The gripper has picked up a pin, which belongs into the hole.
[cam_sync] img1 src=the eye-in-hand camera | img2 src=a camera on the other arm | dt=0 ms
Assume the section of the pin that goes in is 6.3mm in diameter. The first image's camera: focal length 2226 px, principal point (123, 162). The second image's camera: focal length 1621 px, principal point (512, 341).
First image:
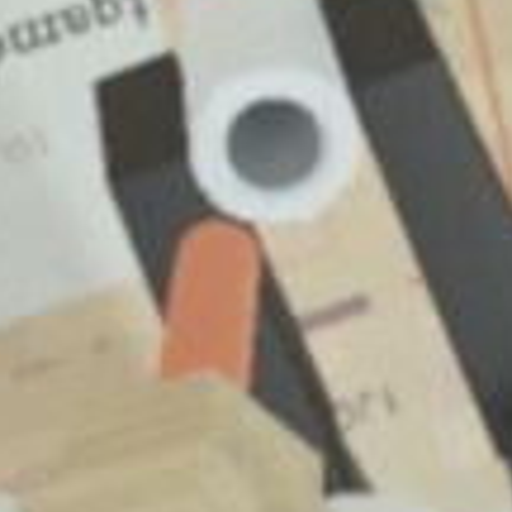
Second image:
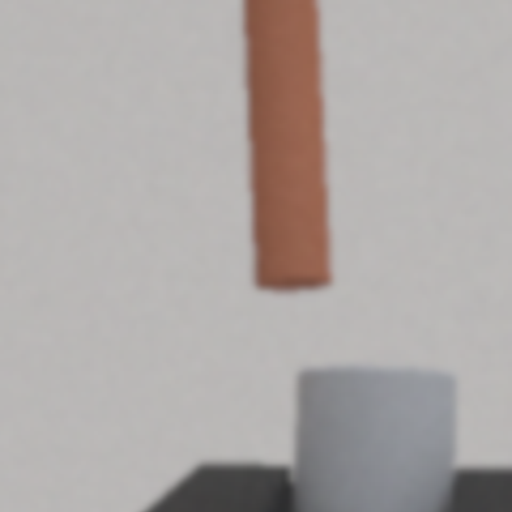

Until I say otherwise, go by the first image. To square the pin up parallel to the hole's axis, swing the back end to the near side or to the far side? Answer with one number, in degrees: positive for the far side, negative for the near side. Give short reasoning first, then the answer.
If it were straight, the pin would be seen about 22° from end-on
It's seen about 22° from end-on
Its back end leans 22 - 22 = 0°
Answer: 0

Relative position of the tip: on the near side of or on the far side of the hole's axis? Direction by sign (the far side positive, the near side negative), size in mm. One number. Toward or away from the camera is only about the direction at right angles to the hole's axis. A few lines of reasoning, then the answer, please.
The first image: tip at (218, 259), hole at (274, 147)
The second image: tip at (293, 284), hole at (377, 372)
Let g be the gap along the axis, d the offset away from the first image's camera, and s the offset to the right in the first image
s ≈ -5.6 mm
In the first image it looks 7.6 mm out along the axis: 0.34 g + 0.94 d + 0.04 s = 7.6
In the second image it looks 7.0 mm out along the axis: 1.0 g + 0.08 d + 0.02 s = 7.0
Solving: g = 6.6 mm, d = 5.9 mm
Answer: 5.9
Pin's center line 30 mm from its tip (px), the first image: (194, 432)
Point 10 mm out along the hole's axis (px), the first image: (283, 191)
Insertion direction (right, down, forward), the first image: [0.00, -0.34, 0.94]
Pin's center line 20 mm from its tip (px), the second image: (283, 50)
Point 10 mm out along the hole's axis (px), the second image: (381, 255)
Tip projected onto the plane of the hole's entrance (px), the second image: (290, 365)
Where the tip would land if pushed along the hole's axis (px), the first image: (215, 227)
